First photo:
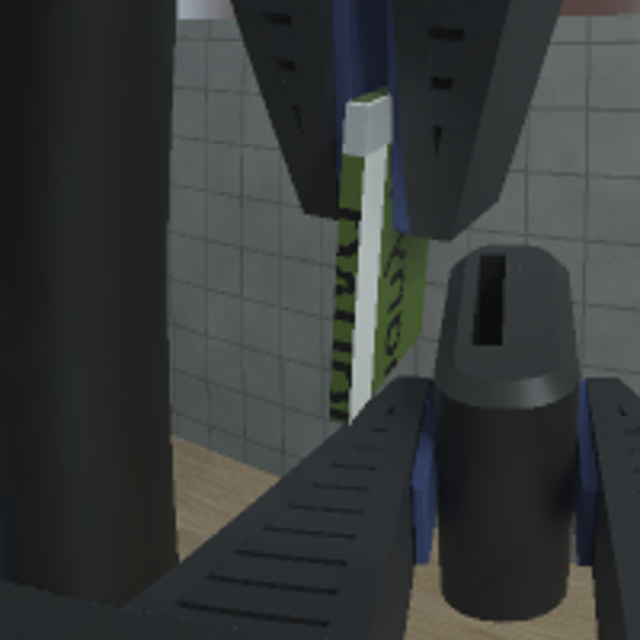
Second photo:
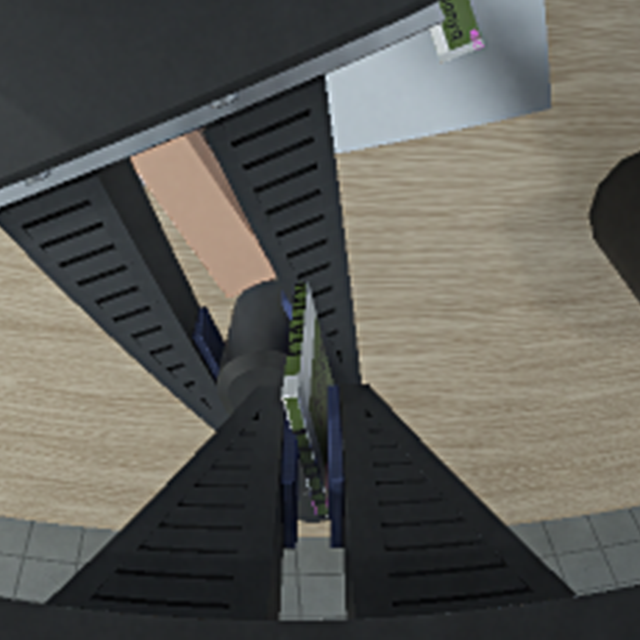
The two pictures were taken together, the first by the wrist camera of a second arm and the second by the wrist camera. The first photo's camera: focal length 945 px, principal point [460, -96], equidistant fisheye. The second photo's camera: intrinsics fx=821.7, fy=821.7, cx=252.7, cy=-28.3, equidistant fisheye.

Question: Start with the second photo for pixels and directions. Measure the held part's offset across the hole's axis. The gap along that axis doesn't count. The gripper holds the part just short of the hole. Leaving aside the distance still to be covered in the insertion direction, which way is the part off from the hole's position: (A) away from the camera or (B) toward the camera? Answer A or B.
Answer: B

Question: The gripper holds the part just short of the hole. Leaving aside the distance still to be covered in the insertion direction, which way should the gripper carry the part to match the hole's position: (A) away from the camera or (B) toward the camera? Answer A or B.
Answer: A

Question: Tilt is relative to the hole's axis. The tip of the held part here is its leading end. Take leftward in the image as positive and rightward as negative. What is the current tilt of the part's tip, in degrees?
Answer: -2°

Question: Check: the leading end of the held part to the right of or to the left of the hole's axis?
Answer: Right

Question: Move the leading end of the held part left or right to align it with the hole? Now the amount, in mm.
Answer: Left, 1.6 mm

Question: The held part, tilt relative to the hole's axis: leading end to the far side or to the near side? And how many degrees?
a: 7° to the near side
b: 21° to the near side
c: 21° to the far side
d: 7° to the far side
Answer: a

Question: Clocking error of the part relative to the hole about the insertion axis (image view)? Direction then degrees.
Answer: CW 11 deg

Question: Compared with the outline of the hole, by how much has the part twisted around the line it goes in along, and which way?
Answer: Clockwise, 11°.

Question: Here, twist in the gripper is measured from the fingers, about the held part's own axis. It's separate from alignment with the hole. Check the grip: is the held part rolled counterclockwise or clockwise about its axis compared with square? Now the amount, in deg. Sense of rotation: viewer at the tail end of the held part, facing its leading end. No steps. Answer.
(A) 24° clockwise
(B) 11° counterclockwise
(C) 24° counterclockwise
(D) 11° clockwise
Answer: B
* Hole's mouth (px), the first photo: [490, 296]
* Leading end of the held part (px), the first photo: [379, 373]
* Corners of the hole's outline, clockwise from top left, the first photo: [479, 254], [505, 255], [502, 345], [471, 345]
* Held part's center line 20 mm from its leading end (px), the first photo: [391, 199]
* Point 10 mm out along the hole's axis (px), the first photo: [490, 225]
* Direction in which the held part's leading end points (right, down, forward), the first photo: [-0.08, 1.00, -0.03]
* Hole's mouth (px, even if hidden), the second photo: [306, 452]
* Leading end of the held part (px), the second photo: [316, 340]
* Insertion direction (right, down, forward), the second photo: [0.07, -0.01, 1.00]
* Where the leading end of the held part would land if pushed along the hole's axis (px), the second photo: [316, 336]
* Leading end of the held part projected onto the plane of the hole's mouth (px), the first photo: [380, 385]

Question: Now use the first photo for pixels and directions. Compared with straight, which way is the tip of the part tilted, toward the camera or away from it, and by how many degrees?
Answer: Toward the camera, 5°

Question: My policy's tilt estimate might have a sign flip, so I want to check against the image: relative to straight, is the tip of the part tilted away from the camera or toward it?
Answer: The tip is tilted toward the camera.
